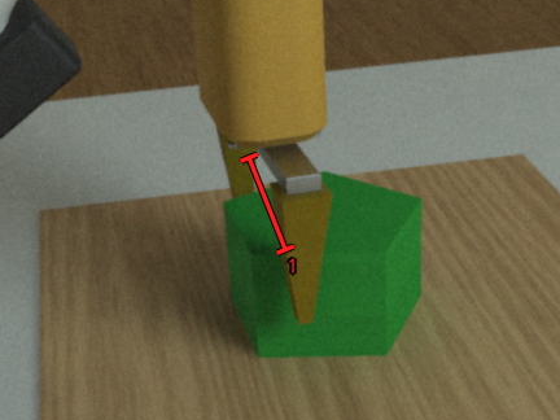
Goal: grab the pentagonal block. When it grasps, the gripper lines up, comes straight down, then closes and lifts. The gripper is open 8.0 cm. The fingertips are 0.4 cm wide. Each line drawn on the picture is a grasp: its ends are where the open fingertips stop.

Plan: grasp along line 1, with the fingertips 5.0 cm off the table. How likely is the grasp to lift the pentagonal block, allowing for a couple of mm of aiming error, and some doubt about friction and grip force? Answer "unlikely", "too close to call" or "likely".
unlikely
